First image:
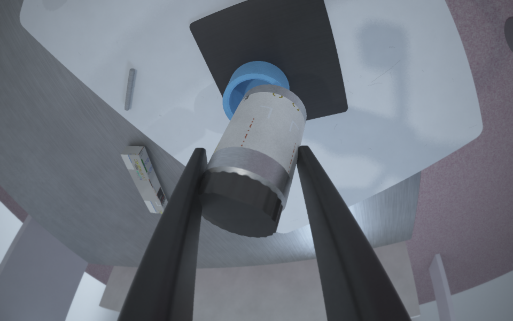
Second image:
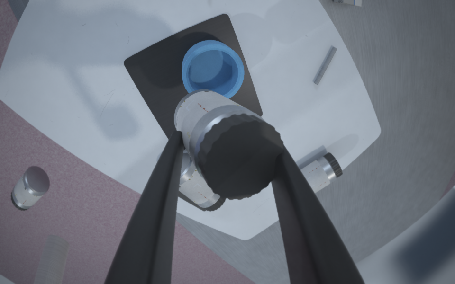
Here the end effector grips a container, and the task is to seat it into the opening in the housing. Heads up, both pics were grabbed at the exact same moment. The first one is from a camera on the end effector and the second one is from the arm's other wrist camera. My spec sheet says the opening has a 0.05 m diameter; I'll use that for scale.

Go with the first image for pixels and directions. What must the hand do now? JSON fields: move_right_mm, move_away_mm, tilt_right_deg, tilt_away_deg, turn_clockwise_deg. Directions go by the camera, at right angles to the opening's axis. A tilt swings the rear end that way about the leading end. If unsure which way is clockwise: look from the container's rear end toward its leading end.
{"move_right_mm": -14.8, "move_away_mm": 23.3, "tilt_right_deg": 10, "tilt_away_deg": -11, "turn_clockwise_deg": 0}
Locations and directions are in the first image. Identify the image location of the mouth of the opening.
(255, 105)
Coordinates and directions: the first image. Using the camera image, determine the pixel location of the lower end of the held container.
(273, 111)
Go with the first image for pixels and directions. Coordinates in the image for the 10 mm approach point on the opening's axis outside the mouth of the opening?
(254, 110)
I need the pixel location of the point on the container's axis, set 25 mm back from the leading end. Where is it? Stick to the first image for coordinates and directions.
(264, 135)
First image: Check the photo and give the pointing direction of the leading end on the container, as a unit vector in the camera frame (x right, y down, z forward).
[0.28, -0.75, 0.60]
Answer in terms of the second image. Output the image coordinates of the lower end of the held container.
(201, 116)
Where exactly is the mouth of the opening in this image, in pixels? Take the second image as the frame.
(213, 75)
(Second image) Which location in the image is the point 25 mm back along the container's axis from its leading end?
(210, 126)
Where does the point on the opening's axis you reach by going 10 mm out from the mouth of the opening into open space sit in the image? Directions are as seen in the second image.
(215, 77)
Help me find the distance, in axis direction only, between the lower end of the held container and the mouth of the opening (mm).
45.6
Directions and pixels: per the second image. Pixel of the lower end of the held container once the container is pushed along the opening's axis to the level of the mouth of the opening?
(197, 96)
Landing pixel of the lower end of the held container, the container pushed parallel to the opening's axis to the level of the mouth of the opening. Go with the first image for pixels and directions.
(275, 84)
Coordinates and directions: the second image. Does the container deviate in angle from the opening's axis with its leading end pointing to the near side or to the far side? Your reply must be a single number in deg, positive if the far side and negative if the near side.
7
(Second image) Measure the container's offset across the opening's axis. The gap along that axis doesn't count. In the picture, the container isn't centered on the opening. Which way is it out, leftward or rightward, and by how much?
Leftward, 22.2 mm
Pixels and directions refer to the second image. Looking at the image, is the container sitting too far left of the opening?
Yes
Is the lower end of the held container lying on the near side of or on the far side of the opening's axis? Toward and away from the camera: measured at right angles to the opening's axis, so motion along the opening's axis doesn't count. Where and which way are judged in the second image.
far side
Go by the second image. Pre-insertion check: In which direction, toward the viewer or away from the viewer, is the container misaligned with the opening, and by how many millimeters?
Away from the viewer, 16.5 mm
